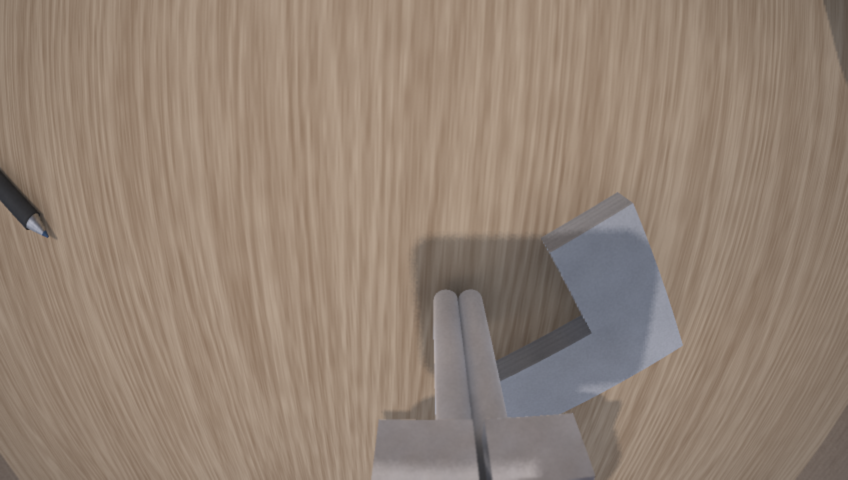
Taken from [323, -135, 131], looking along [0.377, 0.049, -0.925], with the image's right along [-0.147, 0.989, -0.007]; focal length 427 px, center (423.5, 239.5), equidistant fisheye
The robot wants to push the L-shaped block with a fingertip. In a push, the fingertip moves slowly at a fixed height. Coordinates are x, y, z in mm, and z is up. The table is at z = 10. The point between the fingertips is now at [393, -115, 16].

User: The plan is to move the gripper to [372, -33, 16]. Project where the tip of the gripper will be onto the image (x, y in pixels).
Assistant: [692, 283]

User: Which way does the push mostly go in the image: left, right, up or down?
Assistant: right

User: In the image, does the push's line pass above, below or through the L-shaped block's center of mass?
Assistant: Above it

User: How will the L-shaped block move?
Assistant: It slides, and turns clockwise by about 50° (seen from above).

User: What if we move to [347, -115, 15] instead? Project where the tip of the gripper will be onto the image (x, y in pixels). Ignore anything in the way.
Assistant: [486, 169]

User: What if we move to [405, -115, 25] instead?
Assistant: [451, 360]

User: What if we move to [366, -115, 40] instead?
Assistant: [484, 272]

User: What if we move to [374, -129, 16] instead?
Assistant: [422, 251]
